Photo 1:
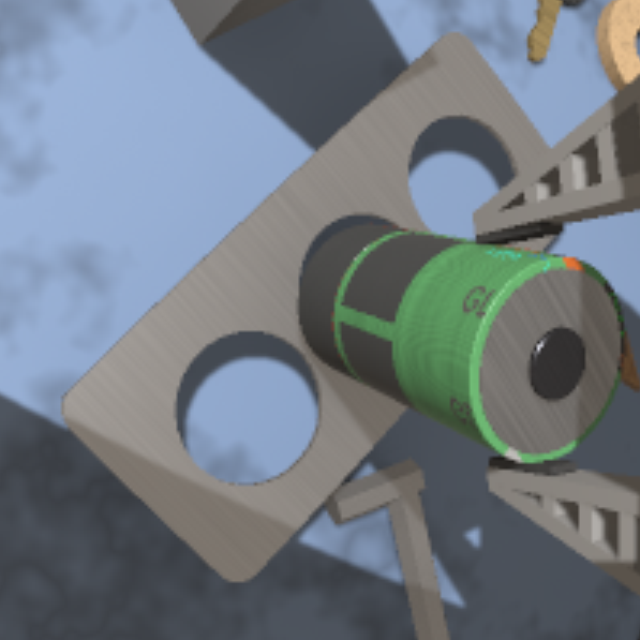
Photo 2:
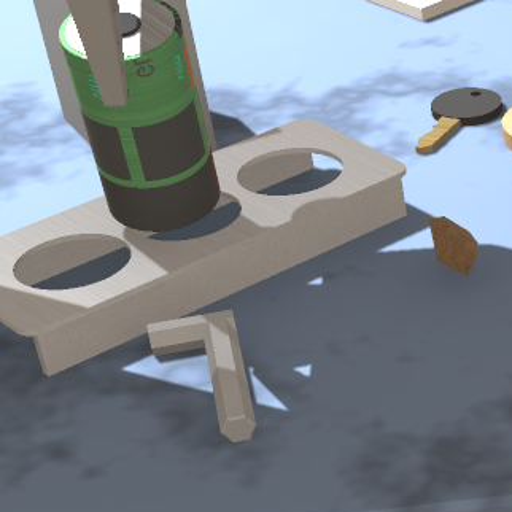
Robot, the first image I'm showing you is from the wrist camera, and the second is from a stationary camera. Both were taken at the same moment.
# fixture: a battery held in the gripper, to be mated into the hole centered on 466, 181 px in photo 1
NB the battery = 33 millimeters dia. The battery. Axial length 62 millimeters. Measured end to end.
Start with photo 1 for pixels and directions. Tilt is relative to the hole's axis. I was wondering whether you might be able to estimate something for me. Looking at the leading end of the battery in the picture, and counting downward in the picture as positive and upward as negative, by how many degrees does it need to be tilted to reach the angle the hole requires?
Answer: +11°

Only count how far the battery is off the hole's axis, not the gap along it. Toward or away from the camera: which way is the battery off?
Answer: Toward the camera

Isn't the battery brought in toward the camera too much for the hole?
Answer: Yes

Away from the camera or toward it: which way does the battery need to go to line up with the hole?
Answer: away

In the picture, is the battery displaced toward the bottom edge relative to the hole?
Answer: Yes

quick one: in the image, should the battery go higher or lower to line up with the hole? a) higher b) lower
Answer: a
